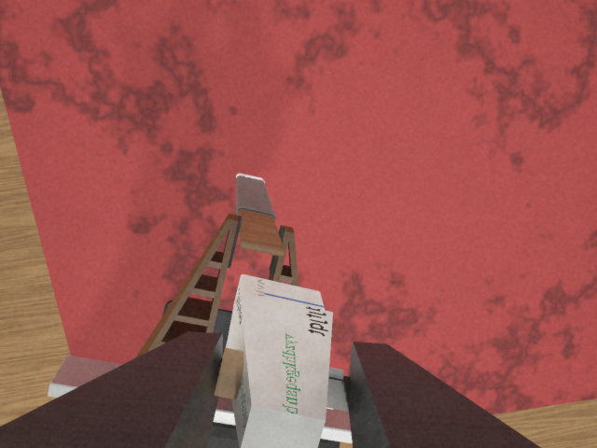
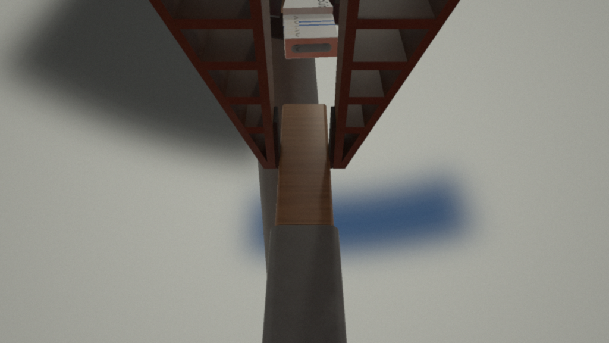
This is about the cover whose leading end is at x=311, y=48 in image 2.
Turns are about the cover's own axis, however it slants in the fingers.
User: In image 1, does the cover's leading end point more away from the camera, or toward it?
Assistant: away
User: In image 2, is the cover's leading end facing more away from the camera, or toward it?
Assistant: toward
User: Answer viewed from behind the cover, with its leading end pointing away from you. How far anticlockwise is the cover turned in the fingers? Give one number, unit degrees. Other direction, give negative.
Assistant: -11
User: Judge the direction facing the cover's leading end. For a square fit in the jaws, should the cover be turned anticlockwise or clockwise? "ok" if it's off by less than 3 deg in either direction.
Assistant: clockwise
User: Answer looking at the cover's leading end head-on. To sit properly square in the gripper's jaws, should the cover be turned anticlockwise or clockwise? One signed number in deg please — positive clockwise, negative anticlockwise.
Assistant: 11
